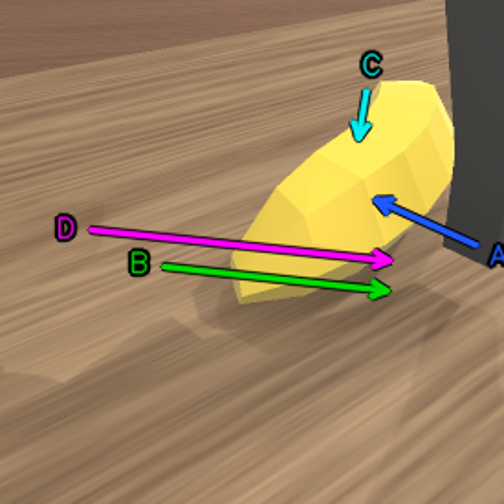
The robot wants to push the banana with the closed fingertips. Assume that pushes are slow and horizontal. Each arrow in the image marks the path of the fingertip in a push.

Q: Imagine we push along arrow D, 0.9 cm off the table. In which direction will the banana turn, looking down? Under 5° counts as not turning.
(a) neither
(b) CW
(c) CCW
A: c
